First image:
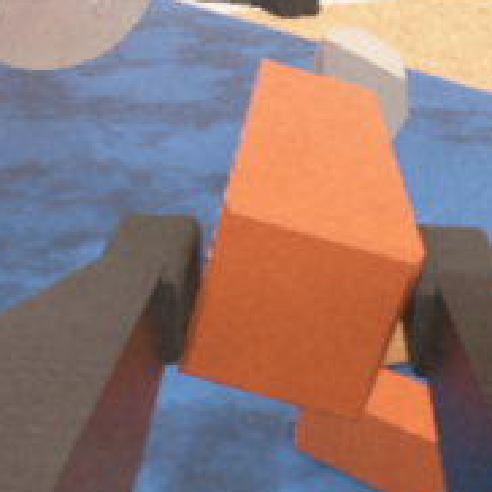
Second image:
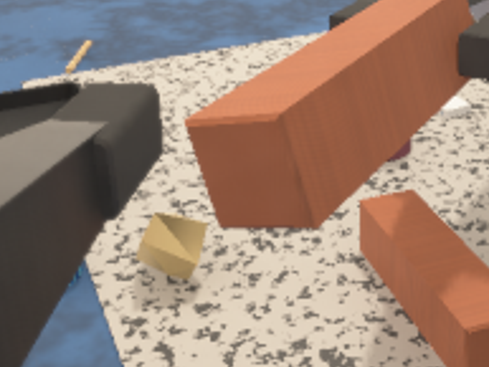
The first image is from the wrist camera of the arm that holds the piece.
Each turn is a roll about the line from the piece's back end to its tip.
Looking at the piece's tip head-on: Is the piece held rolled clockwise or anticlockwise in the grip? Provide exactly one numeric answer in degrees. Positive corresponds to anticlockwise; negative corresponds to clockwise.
15

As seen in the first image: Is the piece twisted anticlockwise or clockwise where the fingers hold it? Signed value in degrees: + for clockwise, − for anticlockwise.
15
